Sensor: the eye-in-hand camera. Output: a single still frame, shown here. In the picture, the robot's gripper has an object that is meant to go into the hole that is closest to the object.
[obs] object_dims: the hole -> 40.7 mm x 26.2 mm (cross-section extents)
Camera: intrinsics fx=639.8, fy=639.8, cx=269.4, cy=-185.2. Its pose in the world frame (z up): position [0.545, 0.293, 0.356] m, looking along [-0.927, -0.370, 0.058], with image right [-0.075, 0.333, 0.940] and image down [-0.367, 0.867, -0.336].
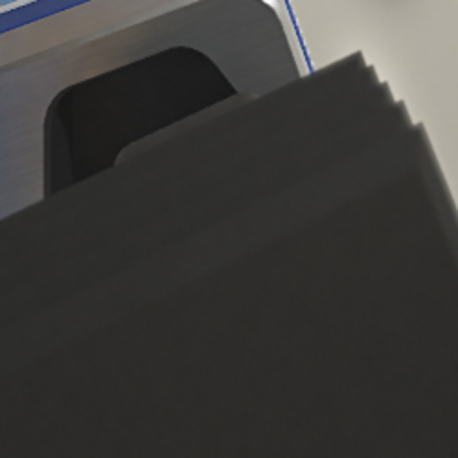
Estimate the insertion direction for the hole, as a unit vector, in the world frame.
[-0.94, -0.34, 0.00]
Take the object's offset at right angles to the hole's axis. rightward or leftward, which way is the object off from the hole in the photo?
rightward
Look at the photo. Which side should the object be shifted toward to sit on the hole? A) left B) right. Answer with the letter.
A
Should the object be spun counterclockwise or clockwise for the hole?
Clockwise
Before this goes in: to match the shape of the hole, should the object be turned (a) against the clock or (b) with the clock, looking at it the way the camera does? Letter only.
b
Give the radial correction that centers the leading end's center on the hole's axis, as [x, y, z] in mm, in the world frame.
[1.8, -5.0, -10.2]
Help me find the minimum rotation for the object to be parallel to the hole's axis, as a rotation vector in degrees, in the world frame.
[-2, 4, -2]
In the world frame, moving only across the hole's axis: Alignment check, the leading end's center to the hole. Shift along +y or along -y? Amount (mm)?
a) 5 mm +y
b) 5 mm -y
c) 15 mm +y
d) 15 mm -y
b
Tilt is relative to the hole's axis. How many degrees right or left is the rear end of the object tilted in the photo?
5° right.
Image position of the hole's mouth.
[146, 145]
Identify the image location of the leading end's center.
[210, 181]
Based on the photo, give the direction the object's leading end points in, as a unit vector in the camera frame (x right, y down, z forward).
[-0.13, 0.04, 0.99]
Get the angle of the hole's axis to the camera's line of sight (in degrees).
25°
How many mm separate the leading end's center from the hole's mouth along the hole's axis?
9 mm
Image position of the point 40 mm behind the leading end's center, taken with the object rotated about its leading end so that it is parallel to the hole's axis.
[190, 399]
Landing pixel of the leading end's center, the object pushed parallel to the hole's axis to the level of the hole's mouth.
[213, 153]
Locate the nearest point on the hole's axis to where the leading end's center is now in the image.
[138, 172]
